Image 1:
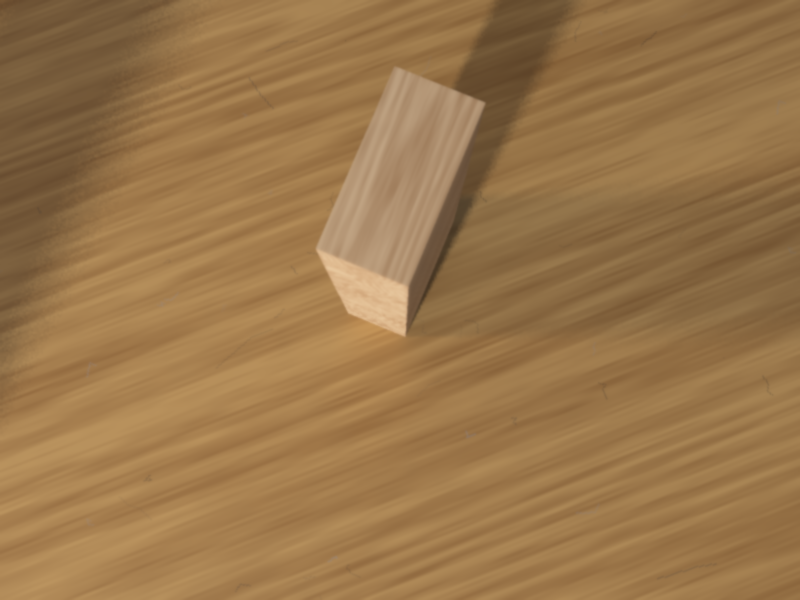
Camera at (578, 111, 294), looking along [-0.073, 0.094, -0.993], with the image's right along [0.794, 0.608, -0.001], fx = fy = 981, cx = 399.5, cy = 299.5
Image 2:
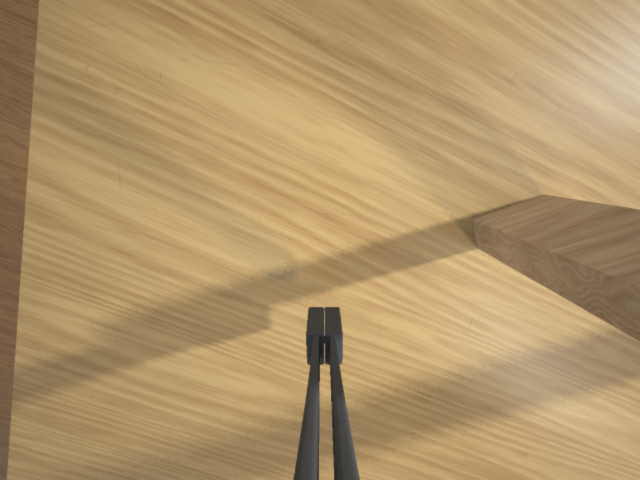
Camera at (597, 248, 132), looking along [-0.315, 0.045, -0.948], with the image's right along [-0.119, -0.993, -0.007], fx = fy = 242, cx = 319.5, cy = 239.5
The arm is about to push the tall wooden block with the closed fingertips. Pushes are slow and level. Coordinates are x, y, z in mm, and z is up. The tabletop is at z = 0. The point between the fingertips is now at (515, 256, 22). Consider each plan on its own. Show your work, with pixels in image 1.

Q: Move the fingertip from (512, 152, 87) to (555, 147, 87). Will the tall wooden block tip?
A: Center of mass: (401, 231)
Path: (273, 79) to (414, 216)
The push is 87 mm up, and the edge of the base is 11 mm past the center of mass.
Tipping takes table friction over about 0.1, and most tables have more.
Answer: Yes

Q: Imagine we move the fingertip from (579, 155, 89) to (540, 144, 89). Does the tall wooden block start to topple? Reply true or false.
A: Center of mass: (401, 231)
Path: (527, 256) to (351, 183)
The push is 89 mm up, and the edge of the base is 9 mm past the center of mass.
Tipping takes table friction over about 0.1, and most tables have more.
Answer: true
